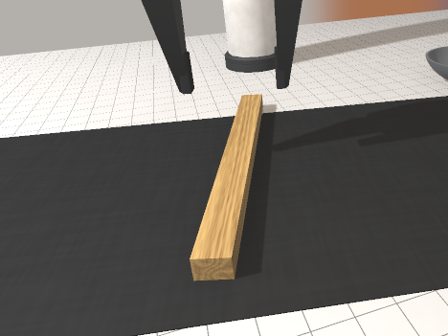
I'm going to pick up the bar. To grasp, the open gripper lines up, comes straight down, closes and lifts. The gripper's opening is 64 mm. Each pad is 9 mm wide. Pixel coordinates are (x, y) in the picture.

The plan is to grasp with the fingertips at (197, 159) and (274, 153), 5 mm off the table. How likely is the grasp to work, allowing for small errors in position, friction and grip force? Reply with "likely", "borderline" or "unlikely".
likely
